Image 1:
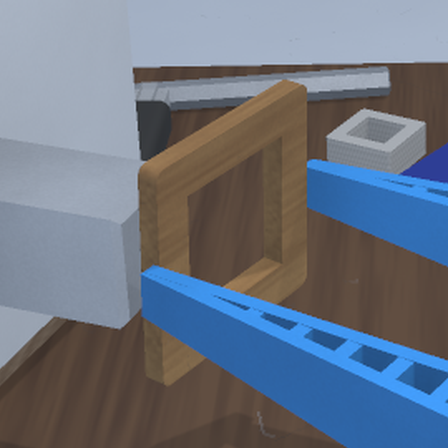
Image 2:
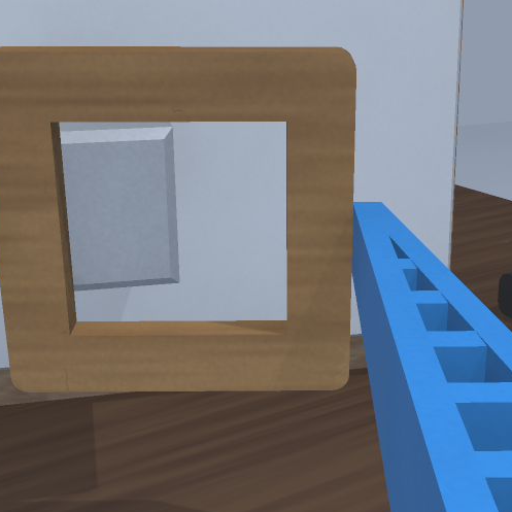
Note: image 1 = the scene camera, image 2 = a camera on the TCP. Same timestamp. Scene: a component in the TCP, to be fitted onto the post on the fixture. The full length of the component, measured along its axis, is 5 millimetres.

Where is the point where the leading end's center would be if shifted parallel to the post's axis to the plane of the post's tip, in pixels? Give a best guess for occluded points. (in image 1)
[176, 217]
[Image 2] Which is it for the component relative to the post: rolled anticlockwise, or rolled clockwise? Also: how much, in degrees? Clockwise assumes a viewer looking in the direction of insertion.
0°
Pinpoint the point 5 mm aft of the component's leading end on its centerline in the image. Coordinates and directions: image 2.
[174, 232]
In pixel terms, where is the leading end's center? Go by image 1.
[218, 224]
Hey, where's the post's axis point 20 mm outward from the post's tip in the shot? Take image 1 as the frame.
[237, 262]
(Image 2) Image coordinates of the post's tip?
[94, 214]
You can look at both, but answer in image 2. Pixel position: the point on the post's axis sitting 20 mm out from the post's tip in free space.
[98, 252]
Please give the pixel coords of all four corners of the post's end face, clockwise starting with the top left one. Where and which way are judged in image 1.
[121, 224], [172, 175], [179, 267], [130, 320]
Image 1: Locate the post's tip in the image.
[151, 246]
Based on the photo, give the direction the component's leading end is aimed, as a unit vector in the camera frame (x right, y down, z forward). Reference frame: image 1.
[-0.83, -0.23, 0.50]
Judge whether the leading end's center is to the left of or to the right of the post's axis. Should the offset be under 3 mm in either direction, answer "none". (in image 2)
Right
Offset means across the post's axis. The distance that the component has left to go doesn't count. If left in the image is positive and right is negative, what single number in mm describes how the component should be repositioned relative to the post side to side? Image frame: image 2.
+11.7 mm
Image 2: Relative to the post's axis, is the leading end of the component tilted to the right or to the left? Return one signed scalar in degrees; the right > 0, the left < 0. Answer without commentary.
+12
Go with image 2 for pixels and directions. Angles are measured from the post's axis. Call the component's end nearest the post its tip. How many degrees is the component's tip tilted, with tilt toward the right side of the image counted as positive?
12°
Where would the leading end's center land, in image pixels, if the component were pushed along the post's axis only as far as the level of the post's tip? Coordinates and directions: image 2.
[170, 204]
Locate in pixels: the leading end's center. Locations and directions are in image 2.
[177, 221]
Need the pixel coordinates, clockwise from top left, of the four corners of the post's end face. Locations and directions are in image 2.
[11, 146], [163, 139], [170, 277], [25, 288]
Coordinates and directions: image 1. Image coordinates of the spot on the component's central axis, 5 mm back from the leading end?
[236, 231]
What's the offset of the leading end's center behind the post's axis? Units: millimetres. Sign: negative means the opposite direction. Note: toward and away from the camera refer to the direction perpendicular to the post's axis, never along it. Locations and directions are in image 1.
+9.5
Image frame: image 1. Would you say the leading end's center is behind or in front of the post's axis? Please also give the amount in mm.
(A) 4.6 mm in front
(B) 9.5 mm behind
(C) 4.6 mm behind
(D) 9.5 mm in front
B
